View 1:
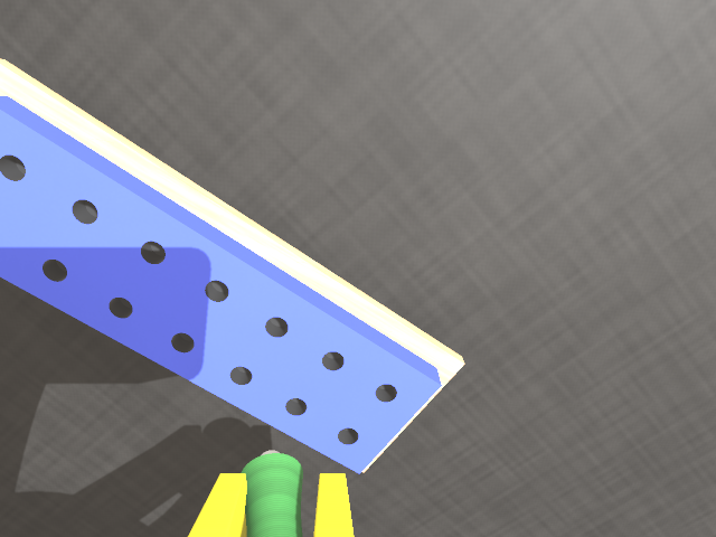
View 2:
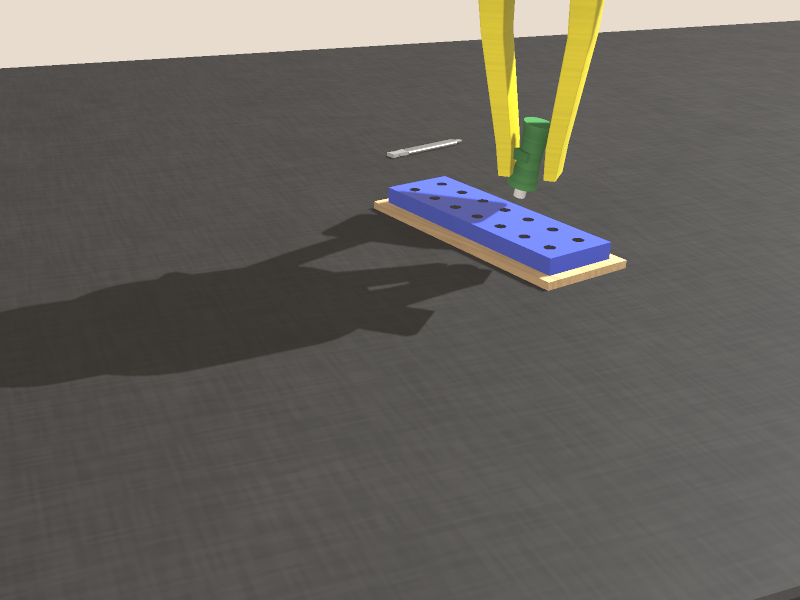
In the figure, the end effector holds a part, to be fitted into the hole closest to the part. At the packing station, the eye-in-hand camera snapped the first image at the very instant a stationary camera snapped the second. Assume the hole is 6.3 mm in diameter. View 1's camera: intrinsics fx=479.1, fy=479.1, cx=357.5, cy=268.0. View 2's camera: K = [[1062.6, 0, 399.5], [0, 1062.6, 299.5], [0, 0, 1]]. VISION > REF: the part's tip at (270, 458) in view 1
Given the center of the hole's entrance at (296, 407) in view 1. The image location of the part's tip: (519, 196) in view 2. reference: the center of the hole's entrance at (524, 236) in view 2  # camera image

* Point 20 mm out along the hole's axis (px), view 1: (286, 457)
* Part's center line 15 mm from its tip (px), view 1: (273, 508)
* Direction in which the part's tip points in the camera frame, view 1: [-0.20, -0.39, 0.90]
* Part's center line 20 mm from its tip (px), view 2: (529, 159)
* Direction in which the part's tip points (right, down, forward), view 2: [-0.20, 0.86, 0.47]
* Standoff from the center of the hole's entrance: 20.7 mm
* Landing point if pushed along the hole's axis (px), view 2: (516, 235)
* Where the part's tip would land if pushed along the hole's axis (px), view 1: (282, 406)

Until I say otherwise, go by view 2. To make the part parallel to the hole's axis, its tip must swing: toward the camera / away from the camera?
Toward

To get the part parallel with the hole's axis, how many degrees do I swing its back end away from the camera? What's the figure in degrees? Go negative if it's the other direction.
4

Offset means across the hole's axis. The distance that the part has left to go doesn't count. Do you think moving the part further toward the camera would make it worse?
No

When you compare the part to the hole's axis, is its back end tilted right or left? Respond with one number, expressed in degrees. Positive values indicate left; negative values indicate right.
-11

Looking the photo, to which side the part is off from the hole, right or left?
Left

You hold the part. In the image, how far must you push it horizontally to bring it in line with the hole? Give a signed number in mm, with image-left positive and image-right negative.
-3.8 mm

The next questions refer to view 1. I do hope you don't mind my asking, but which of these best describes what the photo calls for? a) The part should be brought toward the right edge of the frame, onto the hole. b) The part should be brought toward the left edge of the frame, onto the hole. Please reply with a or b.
a

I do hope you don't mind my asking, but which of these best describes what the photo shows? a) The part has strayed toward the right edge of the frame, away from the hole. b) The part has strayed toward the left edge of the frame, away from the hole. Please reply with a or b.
b
